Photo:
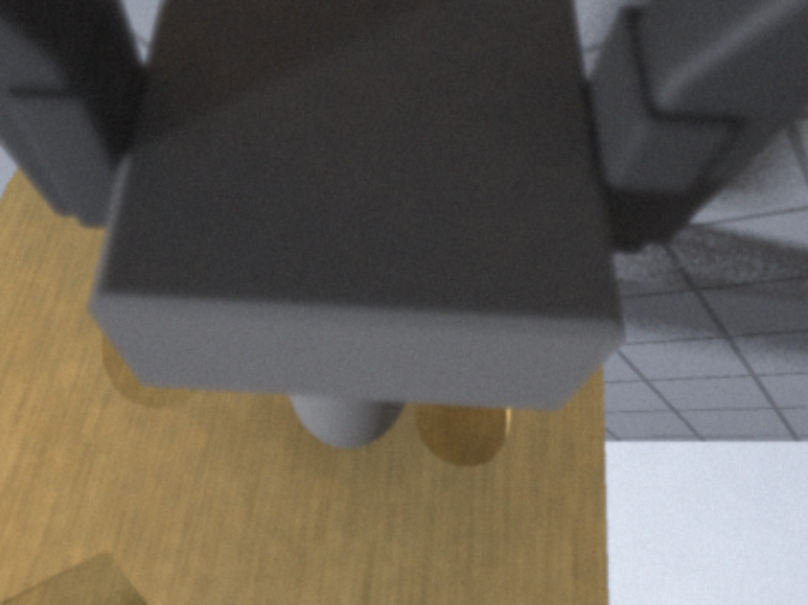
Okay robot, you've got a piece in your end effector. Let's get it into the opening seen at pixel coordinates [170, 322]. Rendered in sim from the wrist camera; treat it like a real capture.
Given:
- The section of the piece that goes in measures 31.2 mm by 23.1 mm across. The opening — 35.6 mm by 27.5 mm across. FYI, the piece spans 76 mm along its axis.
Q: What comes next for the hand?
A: Turn the piece 6° clockwise, as seen from its back end. Move the piece 32.5 mm left and 20.5 mm to the far side. Then push it straight in.
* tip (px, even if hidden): (349, 361)
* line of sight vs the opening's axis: 23°
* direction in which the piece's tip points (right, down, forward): [0.02, 0.52, 0.86]
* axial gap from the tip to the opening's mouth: 16.1 mm
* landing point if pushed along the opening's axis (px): (345, 386)
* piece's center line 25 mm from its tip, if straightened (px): (357, 308)
